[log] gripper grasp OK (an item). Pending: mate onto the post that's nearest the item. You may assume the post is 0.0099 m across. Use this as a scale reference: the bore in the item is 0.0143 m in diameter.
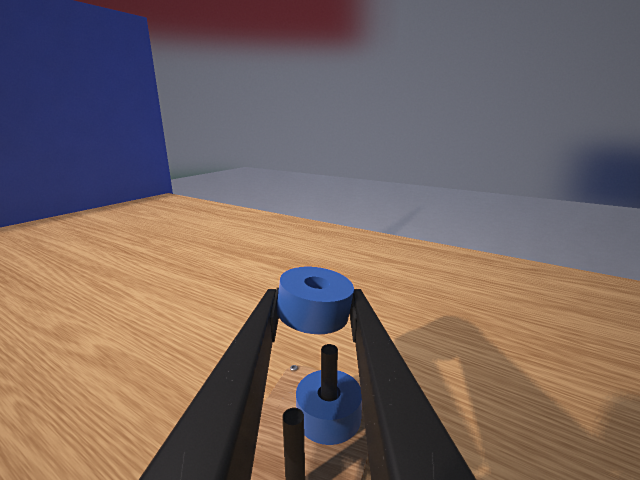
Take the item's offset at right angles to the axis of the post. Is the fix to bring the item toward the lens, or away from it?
Toward the lens, 2.6 mm.
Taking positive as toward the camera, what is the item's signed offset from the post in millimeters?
-2.6 mm
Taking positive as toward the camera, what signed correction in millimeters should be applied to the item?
+2.6 mm
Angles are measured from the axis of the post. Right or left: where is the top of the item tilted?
right
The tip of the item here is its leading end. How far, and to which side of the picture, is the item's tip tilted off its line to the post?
7.7° to the left
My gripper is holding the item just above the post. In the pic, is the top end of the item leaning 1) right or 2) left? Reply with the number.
1
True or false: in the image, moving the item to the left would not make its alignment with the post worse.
False
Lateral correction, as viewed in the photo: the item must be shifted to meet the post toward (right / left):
Right
